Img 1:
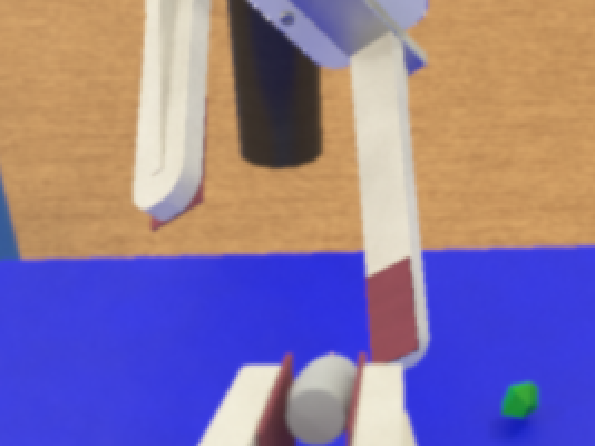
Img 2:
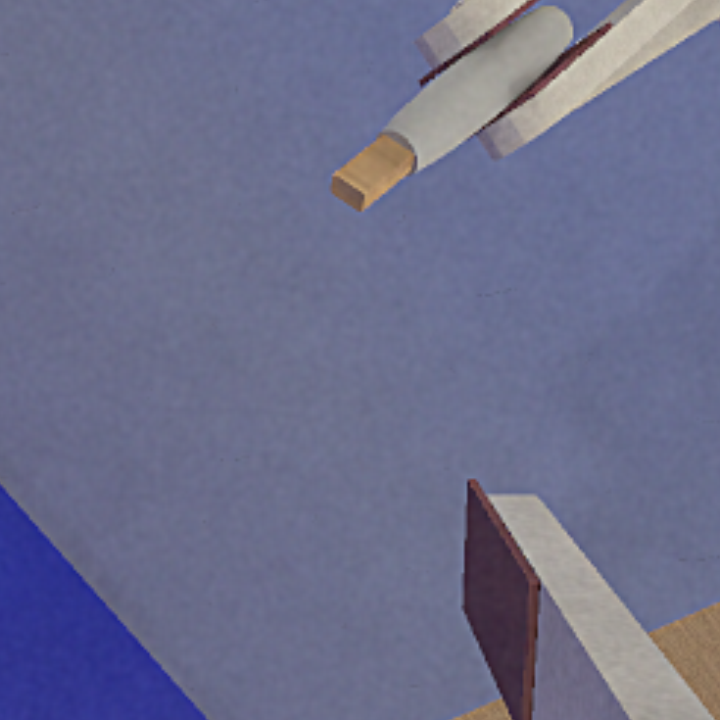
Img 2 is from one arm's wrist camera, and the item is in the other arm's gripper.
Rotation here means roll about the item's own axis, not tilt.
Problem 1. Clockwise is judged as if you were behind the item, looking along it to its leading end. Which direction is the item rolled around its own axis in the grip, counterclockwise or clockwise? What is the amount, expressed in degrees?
clockwise, 31.5°

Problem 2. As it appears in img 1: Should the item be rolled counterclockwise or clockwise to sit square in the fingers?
counterclockwise

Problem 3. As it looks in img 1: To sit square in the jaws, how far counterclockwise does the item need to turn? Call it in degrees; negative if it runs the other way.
31.5
